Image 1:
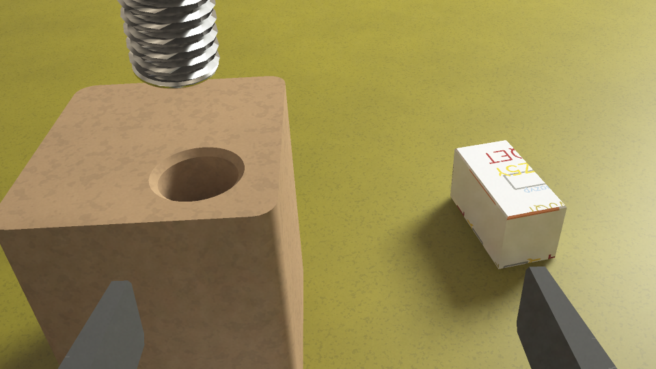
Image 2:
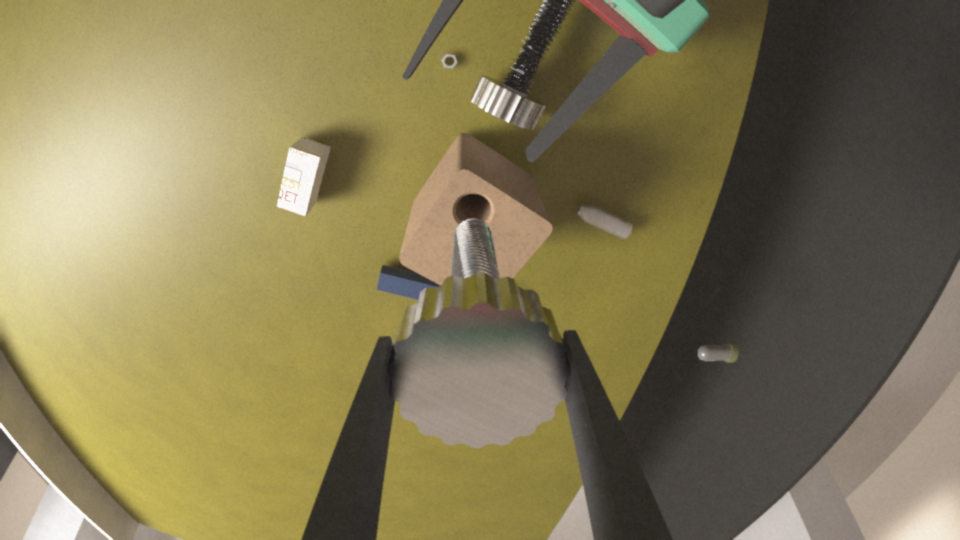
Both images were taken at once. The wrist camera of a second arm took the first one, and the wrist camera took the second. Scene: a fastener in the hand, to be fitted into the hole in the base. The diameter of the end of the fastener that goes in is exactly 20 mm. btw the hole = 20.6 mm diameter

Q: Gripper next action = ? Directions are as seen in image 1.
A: Swing the fastener's tail end 4° left and 9° to the far side, pivoting on its tip. Shift the fastener 1 mm to the near side. Then push it straight in.
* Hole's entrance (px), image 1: (197, 172)
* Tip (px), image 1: (176, 66)
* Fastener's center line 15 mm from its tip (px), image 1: (168, 5)
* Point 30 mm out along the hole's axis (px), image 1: (174, 63)
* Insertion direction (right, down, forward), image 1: [0.04, 0.81, 0.58]
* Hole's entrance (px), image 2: (473, 211)
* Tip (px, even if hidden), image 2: (473, 235)
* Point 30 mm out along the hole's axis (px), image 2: (474, 235)
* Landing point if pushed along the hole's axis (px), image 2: (472, 212)
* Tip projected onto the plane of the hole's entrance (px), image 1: (198, 170)
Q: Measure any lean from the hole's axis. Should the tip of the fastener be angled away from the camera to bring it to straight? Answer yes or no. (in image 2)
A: no
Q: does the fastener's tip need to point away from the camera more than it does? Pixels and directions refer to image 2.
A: no
